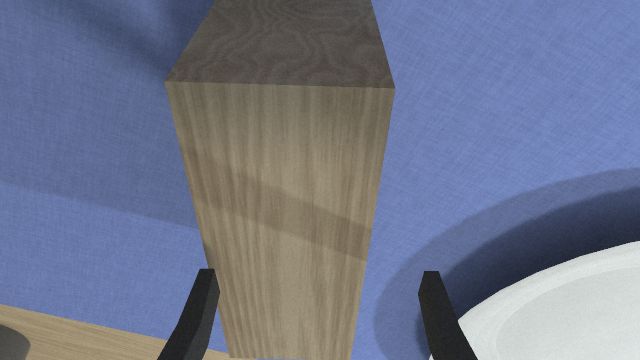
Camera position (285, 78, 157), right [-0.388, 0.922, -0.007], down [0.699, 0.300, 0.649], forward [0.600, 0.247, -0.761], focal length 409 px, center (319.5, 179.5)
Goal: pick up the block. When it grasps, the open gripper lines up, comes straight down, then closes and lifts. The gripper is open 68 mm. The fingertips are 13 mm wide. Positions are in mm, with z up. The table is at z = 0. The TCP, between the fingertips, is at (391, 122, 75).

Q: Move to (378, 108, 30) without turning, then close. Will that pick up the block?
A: Yes.

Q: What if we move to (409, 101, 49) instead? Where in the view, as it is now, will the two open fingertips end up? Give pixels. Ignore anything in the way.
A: (169, 239) and (340, 241)

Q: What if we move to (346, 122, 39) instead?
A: (270, 116) and (473, 118)
